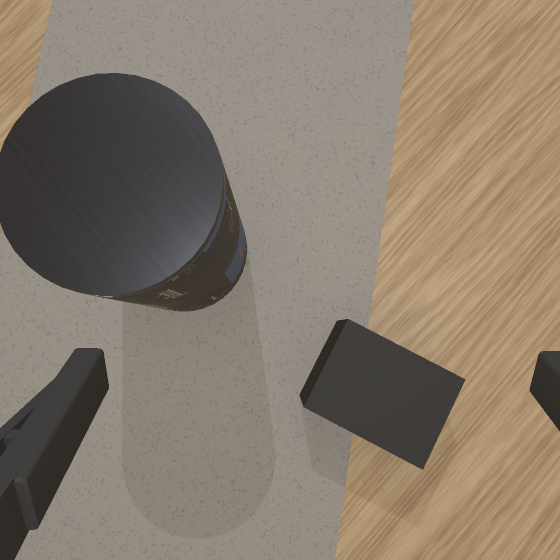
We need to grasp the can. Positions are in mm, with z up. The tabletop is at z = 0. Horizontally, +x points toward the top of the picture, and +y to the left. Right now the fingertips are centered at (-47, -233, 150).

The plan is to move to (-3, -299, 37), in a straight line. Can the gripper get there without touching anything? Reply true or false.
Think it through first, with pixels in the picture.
Path of the gripper's tip: (320, 369) to (441, 252)
Height above the table: 150 mm to 37 mm
Nothing is in the way.
Answer: true
